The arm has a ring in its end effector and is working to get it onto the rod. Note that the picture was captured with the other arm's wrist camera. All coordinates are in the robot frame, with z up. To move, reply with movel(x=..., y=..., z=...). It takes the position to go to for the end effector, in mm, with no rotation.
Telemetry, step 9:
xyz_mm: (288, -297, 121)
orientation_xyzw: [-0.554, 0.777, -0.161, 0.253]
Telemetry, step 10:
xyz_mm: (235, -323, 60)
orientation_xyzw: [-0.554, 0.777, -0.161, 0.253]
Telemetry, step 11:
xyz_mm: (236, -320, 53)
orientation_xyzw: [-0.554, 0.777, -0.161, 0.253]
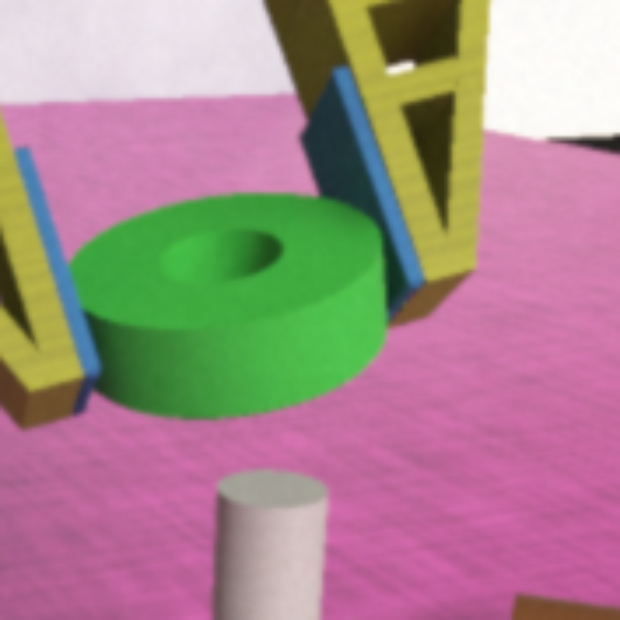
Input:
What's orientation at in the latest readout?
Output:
[-0.554, 0.777, -0.161, 0.253]

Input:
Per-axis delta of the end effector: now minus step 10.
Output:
(1, 3, -7)
